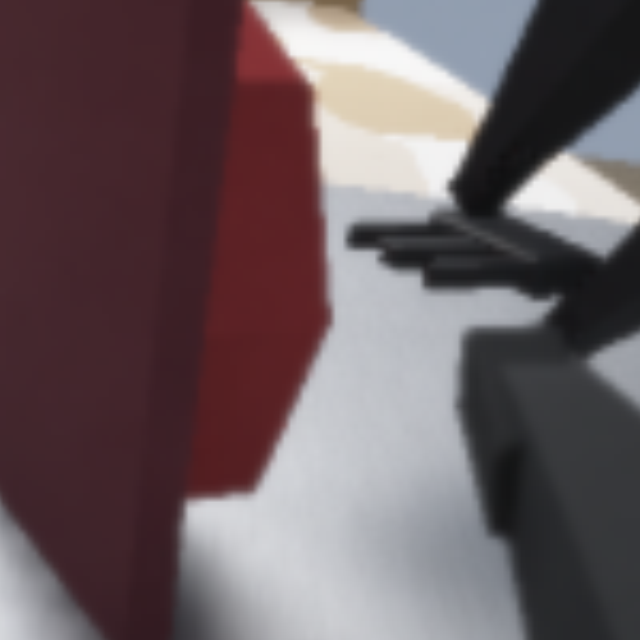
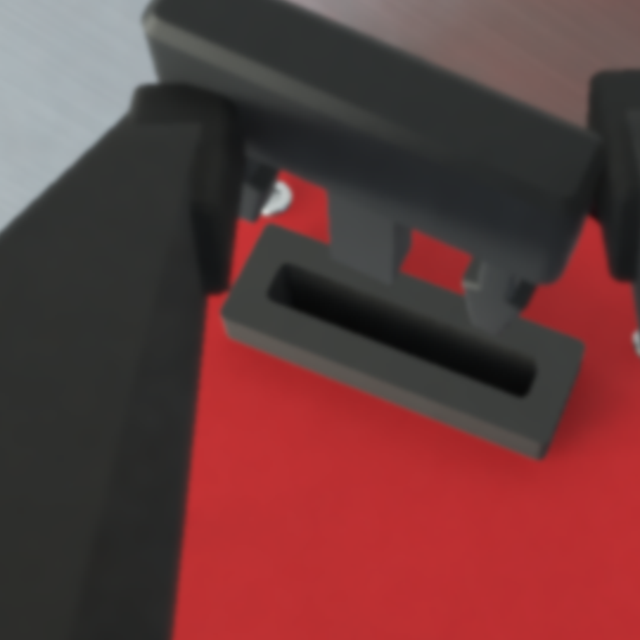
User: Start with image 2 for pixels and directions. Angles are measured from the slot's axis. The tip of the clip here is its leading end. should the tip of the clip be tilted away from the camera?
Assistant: no
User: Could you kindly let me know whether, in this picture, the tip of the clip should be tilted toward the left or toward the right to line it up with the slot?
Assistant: The tip should be tilted toward the right.
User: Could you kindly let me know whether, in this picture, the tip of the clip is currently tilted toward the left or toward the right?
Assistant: The tip is tilted toward the left.
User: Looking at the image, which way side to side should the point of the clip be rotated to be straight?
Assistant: Right
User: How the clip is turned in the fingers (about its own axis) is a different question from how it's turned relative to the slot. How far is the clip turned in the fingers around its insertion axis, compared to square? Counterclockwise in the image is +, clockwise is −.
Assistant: -27°
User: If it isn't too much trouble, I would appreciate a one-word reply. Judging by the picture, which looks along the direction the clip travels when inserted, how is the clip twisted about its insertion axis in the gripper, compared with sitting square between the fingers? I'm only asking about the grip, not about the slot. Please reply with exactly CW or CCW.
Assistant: CW
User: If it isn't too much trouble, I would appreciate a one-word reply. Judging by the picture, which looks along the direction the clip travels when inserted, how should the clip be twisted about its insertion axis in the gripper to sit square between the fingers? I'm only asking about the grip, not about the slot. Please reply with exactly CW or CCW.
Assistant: CCW
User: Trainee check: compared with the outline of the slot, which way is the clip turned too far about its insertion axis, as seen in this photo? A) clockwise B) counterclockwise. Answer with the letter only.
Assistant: A
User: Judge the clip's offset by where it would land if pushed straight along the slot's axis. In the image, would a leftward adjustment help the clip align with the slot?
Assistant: No
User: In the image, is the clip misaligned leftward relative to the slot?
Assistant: Yes
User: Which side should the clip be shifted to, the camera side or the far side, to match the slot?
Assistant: The far side, 5 mm.
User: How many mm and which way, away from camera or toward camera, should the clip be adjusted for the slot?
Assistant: 5 mm away from the camera.
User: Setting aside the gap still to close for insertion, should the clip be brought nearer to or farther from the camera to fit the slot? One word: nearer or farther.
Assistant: farther
